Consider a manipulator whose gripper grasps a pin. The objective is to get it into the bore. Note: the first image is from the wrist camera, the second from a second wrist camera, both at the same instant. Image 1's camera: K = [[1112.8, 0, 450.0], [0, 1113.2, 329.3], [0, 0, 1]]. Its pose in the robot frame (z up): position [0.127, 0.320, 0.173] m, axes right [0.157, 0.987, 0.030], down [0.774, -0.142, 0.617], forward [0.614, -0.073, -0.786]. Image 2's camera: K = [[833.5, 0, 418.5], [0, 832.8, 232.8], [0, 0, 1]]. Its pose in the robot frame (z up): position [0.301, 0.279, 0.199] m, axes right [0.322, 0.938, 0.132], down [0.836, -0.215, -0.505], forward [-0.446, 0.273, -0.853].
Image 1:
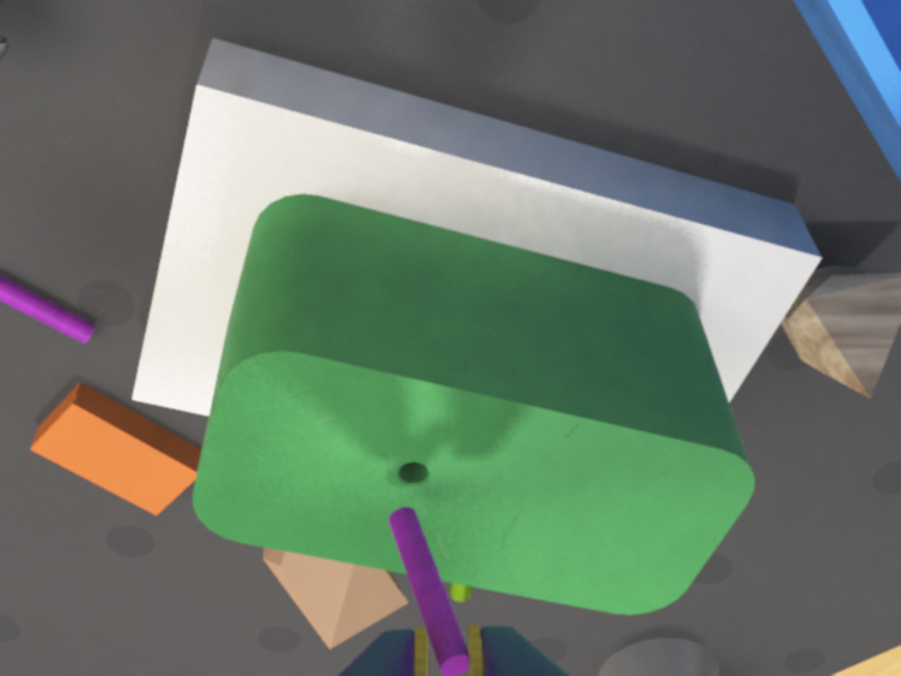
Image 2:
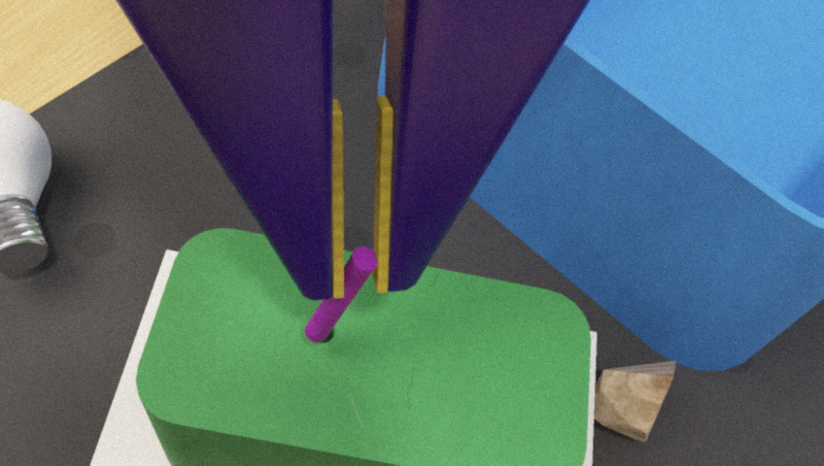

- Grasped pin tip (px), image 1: (402, 517)
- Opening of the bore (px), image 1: (413, 474)
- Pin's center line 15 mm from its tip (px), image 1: (431, 597)
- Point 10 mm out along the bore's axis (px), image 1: (413, 526)
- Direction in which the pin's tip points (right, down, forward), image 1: [-0.29, -0.58, 0.76]
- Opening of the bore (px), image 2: (322, 331)
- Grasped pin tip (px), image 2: (315, 331)
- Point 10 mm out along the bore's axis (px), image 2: (324, 307)
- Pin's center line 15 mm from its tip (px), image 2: (342, 292)
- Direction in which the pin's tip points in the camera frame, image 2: [-0.38, 0.52, 0.77]
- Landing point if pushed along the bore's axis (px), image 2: (315, 345)
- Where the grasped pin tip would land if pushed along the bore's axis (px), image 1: (402, 487)
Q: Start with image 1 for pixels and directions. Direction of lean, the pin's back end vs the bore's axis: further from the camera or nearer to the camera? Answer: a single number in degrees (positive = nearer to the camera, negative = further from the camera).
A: +1
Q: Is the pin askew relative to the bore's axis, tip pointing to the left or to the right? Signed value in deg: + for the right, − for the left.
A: -15
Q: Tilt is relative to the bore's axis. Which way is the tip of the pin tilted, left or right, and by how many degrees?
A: Left, 15 degrees
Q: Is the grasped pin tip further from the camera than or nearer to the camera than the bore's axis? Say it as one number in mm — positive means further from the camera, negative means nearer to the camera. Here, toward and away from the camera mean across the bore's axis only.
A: +3
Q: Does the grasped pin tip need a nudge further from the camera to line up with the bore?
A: No
